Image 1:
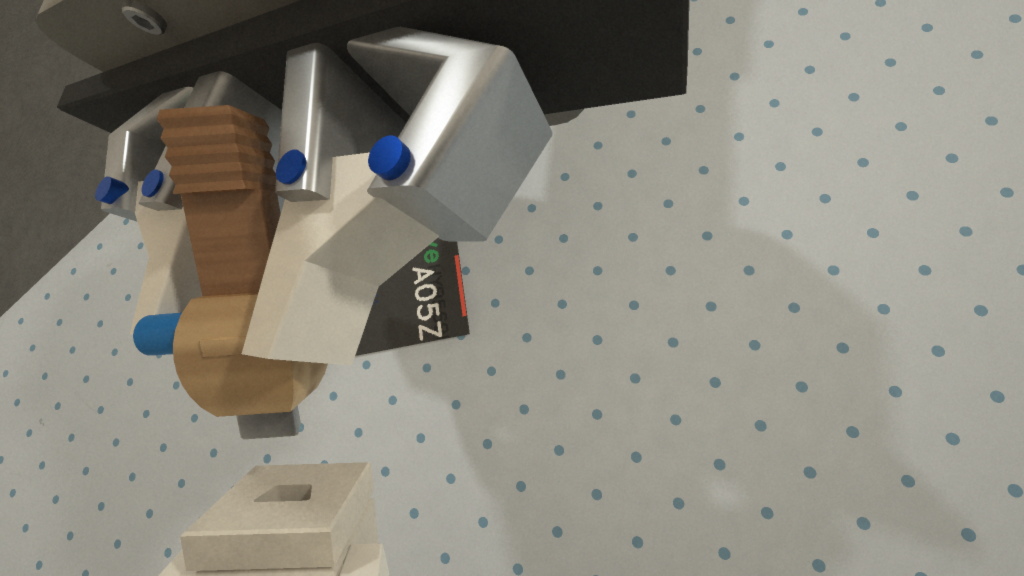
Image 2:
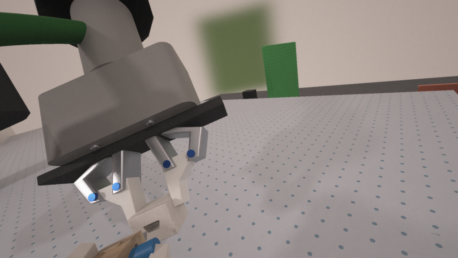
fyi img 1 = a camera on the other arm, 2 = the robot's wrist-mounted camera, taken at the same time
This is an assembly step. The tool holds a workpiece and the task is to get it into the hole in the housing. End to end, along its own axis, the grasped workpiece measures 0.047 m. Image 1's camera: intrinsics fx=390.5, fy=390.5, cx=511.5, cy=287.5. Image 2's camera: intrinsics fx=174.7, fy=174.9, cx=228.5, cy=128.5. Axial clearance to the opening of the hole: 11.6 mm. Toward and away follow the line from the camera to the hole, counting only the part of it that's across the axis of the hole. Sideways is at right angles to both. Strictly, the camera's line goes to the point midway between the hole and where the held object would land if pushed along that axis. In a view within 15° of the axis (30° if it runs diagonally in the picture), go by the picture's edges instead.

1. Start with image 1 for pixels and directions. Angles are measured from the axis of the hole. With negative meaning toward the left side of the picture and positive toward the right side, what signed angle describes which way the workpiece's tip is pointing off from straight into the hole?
+3°

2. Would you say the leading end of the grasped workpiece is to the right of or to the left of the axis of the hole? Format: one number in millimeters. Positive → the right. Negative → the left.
-0.5

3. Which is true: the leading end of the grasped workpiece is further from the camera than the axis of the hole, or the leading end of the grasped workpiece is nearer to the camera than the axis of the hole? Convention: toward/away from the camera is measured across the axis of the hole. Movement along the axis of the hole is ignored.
Nearer

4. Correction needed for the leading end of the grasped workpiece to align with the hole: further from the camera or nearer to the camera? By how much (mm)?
1.2 mm further

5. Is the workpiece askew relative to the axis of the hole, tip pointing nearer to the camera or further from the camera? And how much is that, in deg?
0°
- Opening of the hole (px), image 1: [287, 492]
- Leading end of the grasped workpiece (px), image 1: [276, 431]
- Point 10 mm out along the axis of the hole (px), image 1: [280, 436]
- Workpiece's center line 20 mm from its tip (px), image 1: [252, 307]
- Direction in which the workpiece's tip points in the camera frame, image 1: [0.07, 0.98, 0.18]
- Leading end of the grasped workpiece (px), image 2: [139, 238]
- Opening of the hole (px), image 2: [152, 227]
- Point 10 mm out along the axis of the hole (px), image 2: [142, 239]
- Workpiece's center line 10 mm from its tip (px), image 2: [126, 253]
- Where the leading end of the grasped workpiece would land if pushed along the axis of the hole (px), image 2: [151, 225]
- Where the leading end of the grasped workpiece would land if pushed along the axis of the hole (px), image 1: [284, 497]

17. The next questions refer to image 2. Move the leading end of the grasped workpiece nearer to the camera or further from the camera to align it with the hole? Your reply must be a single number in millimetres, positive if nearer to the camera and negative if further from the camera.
-0.3

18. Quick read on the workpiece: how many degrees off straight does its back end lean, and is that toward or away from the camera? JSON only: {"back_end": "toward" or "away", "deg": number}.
{"back_end": "toward", "deg": 3}
